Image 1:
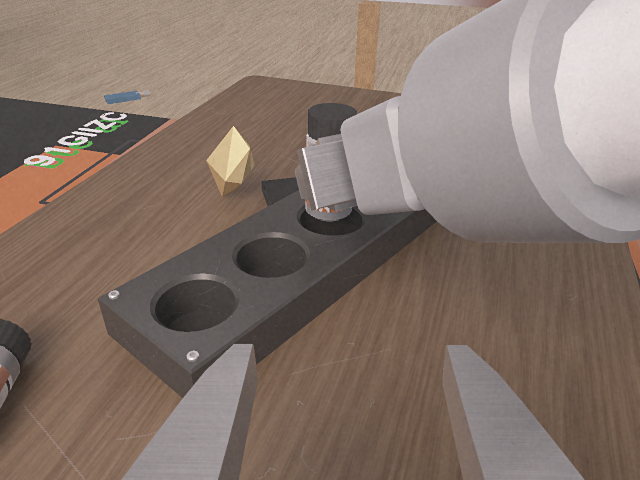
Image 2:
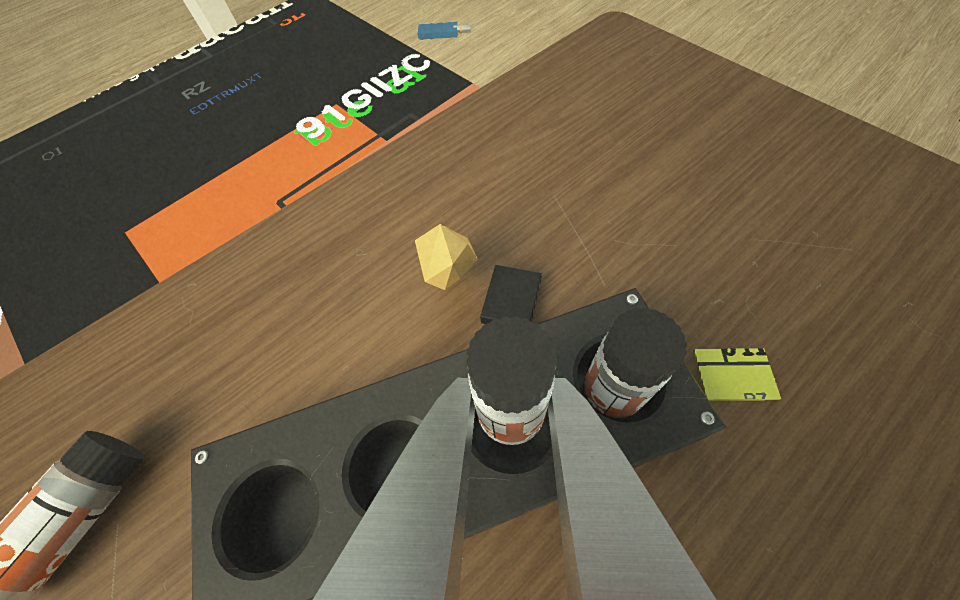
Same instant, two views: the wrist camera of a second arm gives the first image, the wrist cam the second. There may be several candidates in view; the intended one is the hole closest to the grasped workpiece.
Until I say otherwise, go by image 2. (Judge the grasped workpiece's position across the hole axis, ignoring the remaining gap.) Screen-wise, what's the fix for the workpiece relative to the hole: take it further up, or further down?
Take it further down on the screen.
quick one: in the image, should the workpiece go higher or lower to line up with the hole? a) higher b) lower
b
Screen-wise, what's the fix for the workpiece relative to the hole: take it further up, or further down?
Take it further down on the screen.
